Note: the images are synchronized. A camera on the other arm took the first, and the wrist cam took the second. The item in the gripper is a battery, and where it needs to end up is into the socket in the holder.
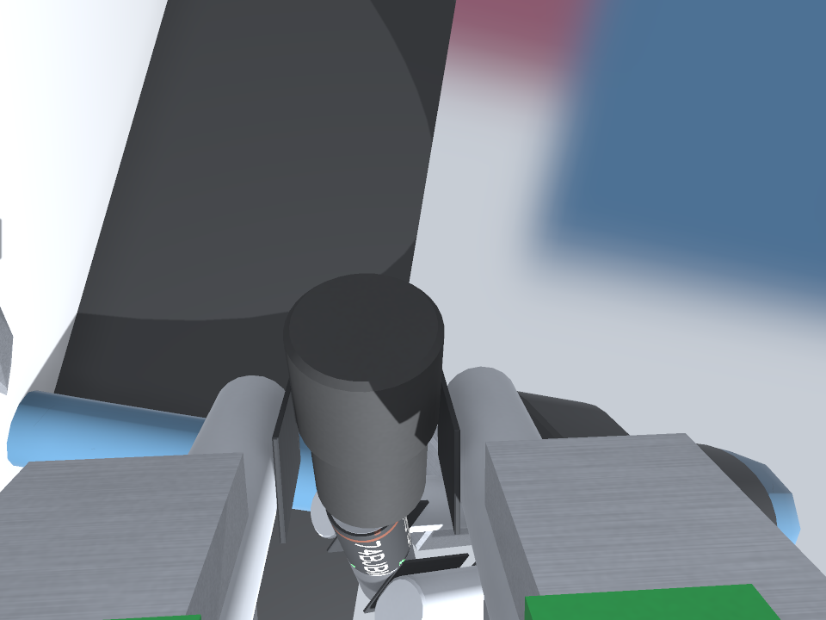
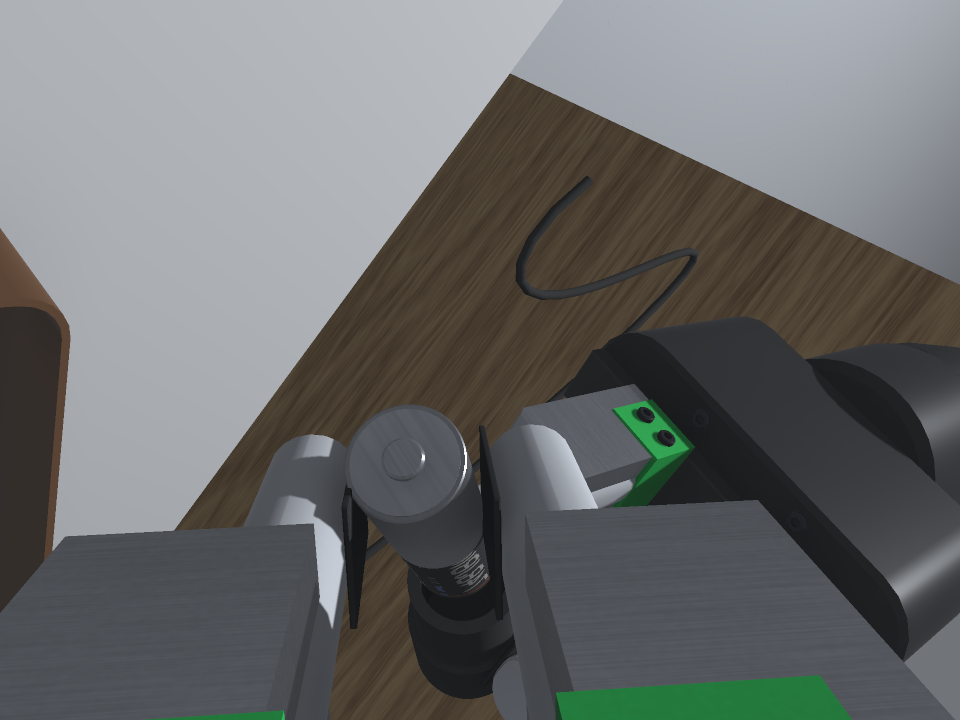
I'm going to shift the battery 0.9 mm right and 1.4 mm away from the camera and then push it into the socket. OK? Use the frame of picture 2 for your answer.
Not yet. That move goes the wrong way. Swing the battery's back end 5 degrees right and 9 degrees away from the camera, pivoting on its tip. Move the battery 0.9 mm right and 1.4 mm toward the camera. Then slide it straight in.
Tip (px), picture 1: [363, 498]
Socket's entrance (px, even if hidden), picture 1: [371, 477]
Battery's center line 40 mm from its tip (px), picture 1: [384, 562]
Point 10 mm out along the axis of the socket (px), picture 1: [372, 506]
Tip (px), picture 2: [455, 555]
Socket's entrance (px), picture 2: [463, 578]
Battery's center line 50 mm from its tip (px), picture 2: [404, 461]
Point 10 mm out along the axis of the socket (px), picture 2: [461, 556]
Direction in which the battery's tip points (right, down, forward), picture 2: [0.09, 0.42, 0.90]
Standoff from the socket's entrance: 7.4 mm
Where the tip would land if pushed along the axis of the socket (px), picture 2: [457, 570]
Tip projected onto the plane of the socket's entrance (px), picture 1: [361, 477]

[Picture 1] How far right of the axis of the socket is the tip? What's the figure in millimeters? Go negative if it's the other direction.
-1.6

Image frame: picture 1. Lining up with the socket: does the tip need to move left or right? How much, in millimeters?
Right, 1.6 mm
